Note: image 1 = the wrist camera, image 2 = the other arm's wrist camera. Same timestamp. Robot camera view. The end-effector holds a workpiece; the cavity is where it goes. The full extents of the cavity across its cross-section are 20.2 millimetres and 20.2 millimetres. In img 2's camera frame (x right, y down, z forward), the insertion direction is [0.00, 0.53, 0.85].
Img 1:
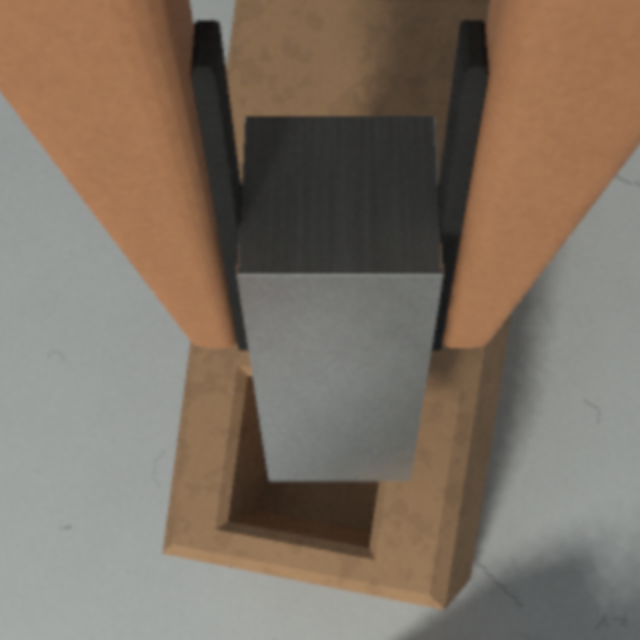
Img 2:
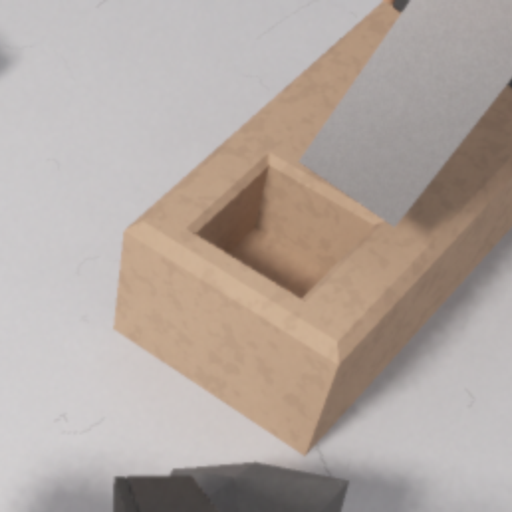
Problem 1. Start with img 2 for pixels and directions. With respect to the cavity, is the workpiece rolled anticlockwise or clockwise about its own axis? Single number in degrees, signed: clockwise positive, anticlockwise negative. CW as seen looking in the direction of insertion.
-12

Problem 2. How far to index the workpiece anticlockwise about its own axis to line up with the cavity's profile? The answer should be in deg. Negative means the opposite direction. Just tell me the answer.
-12

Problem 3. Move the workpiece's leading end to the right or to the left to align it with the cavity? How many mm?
8.2 mm left

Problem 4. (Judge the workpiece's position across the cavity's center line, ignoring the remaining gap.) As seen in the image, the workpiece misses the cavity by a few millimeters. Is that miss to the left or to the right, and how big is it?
To the right, 8.2 mm

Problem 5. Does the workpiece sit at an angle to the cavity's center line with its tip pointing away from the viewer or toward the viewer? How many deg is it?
24 degrees toward

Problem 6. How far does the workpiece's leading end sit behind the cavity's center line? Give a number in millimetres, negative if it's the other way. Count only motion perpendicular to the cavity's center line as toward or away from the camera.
+4.1

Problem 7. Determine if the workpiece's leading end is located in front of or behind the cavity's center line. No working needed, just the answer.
behind
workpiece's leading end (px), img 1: (339, 417)
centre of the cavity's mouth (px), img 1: (305, 461)
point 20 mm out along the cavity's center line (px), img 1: (254, 470)
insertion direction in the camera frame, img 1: [0.26, -0.03, 0.97]
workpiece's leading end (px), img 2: (355, 179)
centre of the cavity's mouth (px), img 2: (286, 223)
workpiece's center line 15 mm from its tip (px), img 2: (418, 95)
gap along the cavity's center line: 8.3 mm
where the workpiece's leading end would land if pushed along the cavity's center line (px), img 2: (343, 218)
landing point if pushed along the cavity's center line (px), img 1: (356, 416)
